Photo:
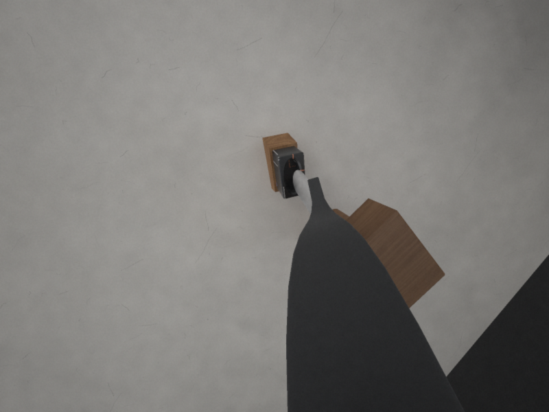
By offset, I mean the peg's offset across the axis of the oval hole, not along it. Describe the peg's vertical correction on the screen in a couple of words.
Move it up
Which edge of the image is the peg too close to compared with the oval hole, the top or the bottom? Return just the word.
bottom
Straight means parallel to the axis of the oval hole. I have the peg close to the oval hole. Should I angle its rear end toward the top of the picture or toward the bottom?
Top
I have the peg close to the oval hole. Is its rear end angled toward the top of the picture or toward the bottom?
Bottom
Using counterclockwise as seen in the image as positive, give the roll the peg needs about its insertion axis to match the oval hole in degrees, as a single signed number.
-14
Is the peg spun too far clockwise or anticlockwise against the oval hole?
anticlockwise
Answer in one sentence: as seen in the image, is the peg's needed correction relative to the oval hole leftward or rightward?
Its needed correction is leftward.
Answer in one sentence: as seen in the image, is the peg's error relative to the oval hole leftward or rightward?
Its error is rightward.
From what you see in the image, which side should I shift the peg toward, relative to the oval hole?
The left
